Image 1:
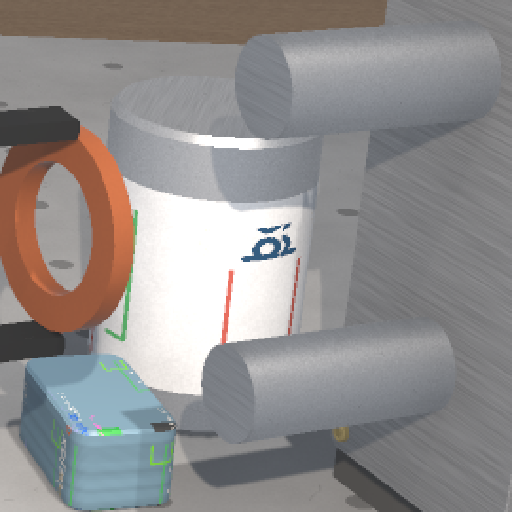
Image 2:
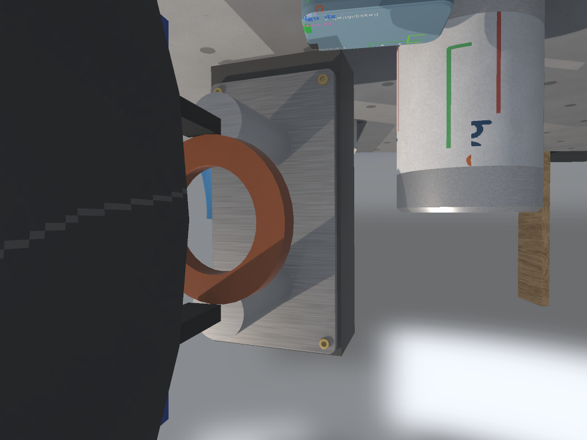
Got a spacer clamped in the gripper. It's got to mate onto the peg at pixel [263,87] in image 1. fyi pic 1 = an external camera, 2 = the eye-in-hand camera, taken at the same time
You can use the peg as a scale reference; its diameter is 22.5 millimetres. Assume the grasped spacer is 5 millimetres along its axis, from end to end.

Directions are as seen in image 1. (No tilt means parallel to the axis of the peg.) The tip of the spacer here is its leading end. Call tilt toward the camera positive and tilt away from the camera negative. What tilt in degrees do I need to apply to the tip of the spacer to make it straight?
+6°
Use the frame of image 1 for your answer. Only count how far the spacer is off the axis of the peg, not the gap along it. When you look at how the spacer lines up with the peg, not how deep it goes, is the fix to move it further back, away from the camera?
No
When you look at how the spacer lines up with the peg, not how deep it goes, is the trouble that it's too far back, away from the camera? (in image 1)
Yes
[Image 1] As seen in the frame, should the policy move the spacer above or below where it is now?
Above
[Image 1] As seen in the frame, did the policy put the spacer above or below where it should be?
Below
